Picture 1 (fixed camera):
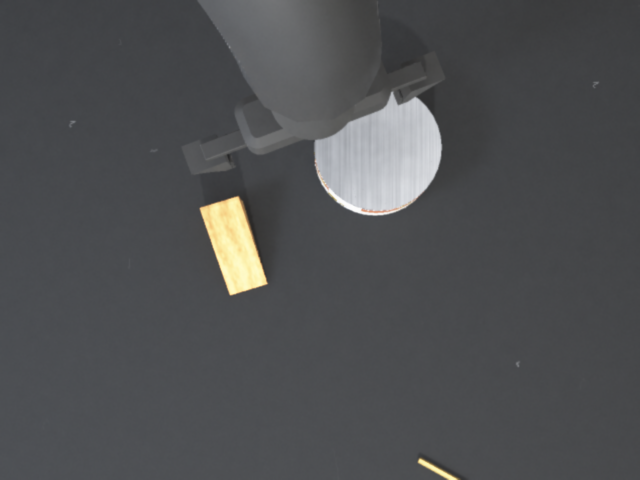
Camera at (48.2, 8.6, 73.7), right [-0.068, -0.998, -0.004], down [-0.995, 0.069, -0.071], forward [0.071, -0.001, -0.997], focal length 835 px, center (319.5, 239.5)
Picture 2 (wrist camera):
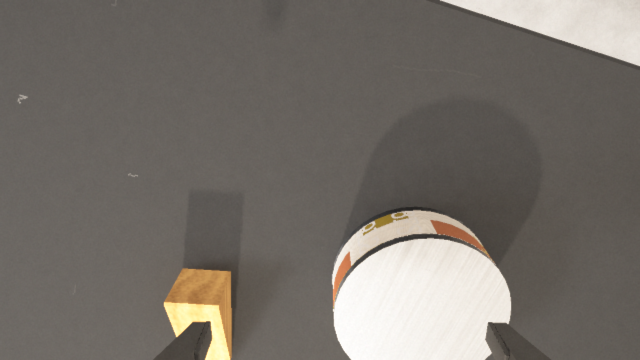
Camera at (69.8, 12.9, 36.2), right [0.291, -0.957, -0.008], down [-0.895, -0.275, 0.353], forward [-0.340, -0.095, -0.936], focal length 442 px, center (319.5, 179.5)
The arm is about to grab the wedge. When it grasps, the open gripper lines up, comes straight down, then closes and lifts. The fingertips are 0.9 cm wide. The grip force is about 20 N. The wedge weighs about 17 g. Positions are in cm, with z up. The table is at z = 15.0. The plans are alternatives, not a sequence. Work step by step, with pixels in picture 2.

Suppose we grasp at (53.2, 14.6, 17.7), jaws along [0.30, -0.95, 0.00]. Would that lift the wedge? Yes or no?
Open fingertips: (91, 333) and (301, 332)
Their height above the table: 2.7 cm
Way in: clear.
Between the pads: nothing. They close 0.2 cm short of it.
Answer: No

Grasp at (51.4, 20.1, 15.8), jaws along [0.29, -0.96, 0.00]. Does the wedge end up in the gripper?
Open fingertips: (5, 311) and (200, 312)
Their height above the table: 0.8 cm
Way in: a finger hits the wedge at (194, 324).
Answer: No.

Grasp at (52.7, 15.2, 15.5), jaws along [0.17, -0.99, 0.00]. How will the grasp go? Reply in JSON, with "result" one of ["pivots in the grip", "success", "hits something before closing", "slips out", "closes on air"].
Open fingertips: (97, 300) and (291, 322)
Their height above the table: 0.5 cm
Way in: clear.
The fingers overlap it by 1.7 cm from their tips.
Width at the pads: 2.6 cm
Once gripped, the pads press on it head-on.
Weight: about 17 g
Center of mass: (203, 314), 0.3 cm horizontally from the middle of where it's gripped
The pads can hold that.
Answer: {"result": "success"}

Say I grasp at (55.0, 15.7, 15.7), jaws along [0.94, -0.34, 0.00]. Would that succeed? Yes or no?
Open fingertips: (144, 343) and (249, 204)
Their height above the table: 0.7 cm
Way in: clear.
The fingers overlap it by 2.3 cm from their tips.
They meet a corner or a slope.
That's too steep for friction to hold.
Answer: No
